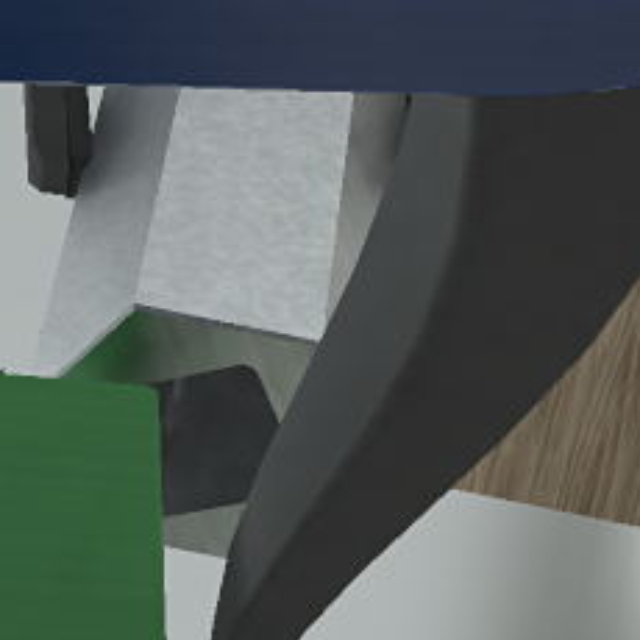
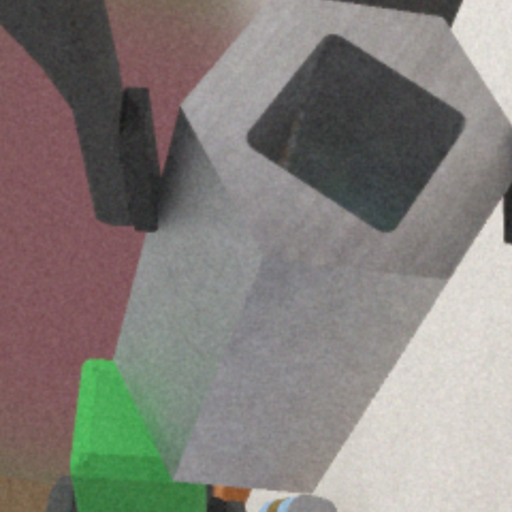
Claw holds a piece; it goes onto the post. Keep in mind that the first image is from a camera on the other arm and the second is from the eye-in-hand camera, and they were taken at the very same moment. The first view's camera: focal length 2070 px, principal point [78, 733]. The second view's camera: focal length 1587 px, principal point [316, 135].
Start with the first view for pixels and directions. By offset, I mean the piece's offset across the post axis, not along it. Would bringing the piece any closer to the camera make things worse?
No
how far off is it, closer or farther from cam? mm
farther, 4.9 mm
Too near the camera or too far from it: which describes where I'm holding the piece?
Too far from it.
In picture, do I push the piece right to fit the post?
No
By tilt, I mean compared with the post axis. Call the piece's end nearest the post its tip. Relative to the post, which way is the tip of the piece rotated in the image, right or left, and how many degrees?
Left, 9 degrees
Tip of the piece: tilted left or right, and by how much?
Left by 9°
